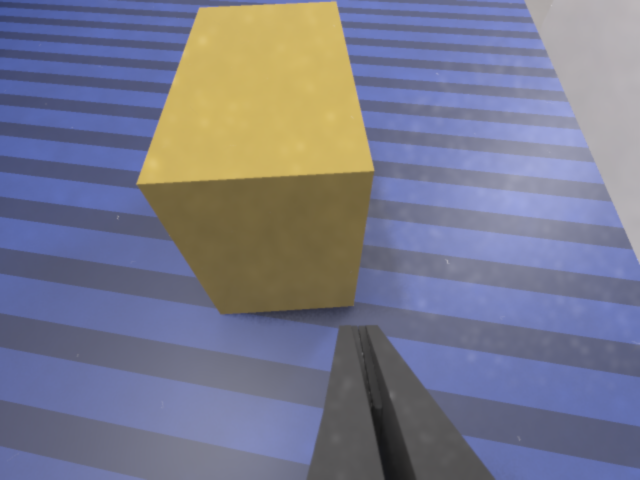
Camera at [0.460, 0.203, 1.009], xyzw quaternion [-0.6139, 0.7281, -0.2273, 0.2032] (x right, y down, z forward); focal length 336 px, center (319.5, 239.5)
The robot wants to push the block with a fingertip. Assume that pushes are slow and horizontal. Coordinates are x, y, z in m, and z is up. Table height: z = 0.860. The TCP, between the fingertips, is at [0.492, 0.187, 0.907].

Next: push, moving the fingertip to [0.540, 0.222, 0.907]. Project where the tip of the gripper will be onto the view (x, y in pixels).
[240, 235]

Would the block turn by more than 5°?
Yes.
